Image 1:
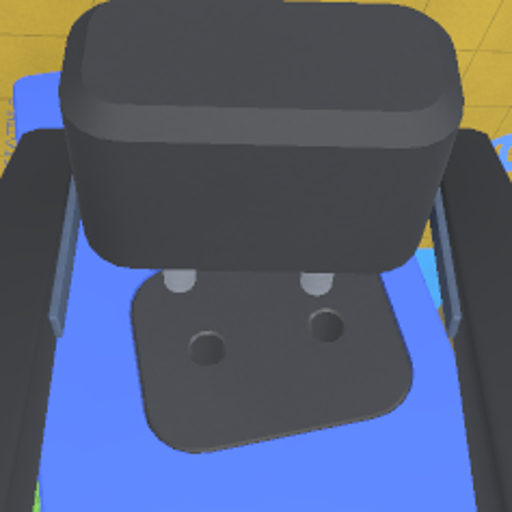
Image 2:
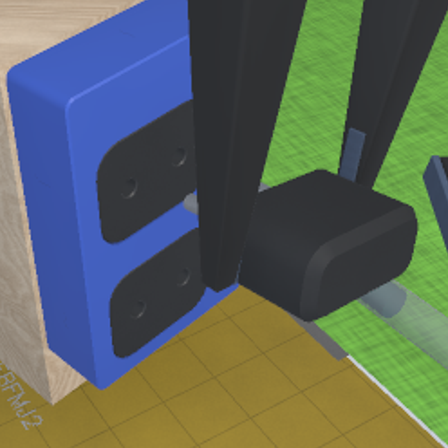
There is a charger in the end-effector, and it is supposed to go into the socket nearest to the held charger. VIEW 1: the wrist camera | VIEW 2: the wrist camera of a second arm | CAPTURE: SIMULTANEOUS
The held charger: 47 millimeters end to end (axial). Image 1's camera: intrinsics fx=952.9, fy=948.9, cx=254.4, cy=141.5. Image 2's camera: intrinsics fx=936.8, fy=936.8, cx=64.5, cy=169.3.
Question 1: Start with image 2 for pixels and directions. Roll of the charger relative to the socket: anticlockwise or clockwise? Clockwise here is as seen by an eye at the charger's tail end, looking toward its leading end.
clockwise

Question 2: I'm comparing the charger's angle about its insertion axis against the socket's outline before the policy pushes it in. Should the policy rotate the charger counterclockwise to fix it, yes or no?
Yes.

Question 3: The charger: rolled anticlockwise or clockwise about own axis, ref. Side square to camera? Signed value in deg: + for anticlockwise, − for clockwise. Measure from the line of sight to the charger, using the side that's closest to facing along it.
33

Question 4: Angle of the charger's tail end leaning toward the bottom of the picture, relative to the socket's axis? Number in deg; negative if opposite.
-2

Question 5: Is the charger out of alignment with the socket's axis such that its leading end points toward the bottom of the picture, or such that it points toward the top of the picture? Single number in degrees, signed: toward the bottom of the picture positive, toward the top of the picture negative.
2

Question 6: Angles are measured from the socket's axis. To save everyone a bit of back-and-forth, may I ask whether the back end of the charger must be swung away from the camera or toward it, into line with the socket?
Away

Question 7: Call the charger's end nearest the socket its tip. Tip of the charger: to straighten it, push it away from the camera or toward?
Toward

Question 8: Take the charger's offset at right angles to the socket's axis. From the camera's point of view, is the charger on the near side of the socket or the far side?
The far side.

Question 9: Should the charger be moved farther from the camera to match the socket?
No
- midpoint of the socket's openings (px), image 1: (267, 336)
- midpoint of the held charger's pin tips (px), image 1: (247, 282)
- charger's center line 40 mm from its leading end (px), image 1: (260, 96)
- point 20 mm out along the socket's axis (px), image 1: (269, 263)
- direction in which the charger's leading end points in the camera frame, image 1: [-0.04, 0.61, 0.79]
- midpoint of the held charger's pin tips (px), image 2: (214, 190)
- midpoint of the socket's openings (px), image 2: (154, 172)
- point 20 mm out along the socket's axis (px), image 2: (210, 203)
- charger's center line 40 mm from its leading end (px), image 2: (343, 253)
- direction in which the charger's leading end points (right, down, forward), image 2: [-0.62, -0.34, 0.70]
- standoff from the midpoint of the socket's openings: 18.2 mm
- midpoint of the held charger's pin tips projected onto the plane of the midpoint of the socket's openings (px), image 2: (163, 163)
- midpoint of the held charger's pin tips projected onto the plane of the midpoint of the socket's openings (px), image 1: (248, 347)
